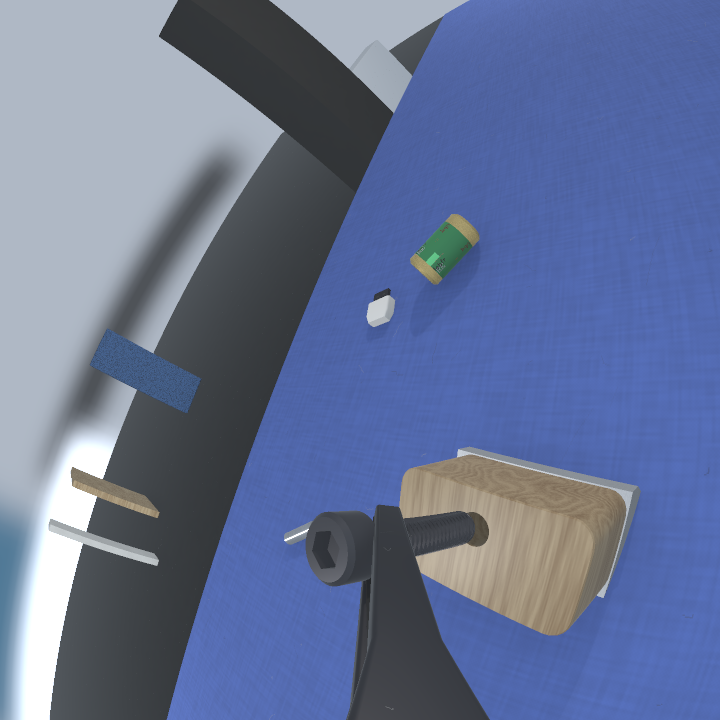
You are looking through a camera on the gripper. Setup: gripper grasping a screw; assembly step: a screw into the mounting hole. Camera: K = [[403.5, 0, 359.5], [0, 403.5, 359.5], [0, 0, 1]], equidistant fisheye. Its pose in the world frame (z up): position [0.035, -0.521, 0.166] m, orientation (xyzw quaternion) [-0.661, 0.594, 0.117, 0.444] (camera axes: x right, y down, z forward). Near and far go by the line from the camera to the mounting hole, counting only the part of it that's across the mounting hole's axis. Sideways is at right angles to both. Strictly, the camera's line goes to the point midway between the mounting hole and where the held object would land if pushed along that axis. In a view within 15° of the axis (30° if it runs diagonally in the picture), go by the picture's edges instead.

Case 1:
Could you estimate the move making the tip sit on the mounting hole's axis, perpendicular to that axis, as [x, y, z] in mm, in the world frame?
[-0.3, -4.4, 0.2]
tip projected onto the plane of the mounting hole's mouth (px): (463, 526)
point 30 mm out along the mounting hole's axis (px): (411, 557)
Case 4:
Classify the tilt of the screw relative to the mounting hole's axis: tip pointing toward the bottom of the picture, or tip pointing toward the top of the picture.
down
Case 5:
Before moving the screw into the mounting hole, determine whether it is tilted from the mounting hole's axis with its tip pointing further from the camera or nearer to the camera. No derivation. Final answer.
further
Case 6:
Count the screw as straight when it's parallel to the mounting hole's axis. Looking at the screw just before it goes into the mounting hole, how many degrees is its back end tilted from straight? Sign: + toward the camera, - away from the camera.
+8°
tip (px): (461, 527)
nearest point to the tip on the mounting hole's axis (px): (471, 530)
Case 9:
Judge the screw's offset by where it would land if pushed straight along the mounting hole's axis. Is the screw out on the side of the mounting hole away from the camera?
Yes
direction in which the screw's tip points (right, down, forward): [0.73, 0.21, 0.65]
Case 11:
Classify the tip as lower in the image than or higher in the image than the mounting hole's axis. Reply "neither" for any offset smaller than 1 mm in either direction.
higher
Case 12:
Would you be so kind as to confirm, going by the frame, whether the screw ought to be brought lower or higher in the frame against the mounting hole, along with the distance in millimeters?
Lower, 2.4 mm
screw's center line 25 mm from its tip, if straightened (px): (409, 549)
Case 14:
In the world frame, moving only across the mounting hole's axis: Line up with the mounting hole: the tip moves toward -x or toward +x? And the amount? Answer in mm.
0.3 mm -x
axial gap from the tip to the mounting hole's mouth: 1.2 mm
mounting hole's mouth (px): (473, 529)
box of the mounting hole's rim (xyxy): [459, 512, 489, 546]
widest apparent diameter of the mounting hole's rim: 36 px
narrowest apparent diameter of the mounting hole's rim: 29 px
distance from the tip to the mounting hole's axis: 4.4 mm
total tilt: 11°
